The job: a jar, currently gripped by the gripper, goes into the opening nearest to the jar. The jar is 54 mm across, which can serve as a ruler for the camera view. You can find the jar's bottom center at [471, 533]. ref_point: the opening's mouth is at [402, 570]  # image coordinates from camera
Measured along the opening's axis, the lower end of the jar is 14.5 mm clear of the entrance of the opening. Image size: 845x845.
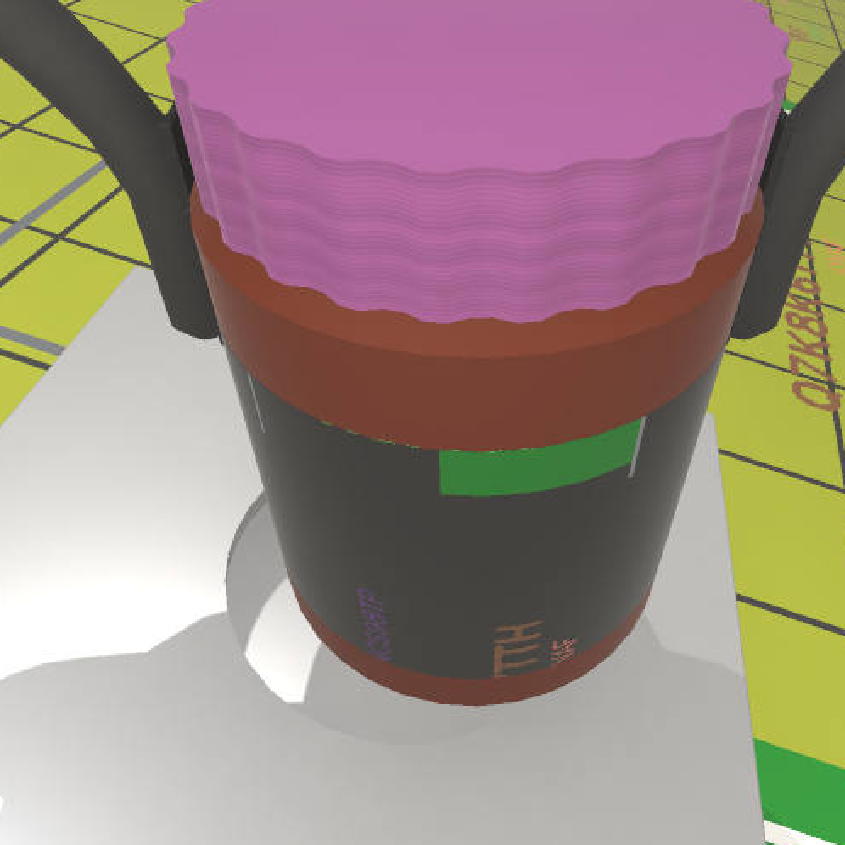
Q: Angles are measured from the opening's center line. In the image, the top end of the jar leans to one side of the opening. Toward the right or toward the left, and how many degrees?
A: Toward the left, 11.0°

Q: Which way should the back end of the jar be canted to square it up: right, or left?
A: It should be canted right.

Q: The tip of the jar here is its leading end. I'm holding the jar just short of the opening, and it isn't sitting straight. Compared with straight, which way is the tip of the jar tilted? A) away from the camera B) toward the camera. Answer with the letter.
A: A

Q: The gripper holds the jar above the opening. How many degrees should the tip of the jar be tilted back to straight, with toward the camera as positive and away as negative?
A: +3.0°
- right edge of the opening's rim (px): [565, 621]
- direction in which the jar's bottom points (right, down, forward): [0.00, 0.72, 0.69]
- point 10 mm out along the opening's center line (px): [412, 534]
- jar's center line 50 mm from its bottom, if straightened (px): [567, 259]
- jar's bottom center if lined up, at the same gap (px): [416, 516]
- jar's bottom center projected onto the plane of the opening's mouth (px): [453, 585]
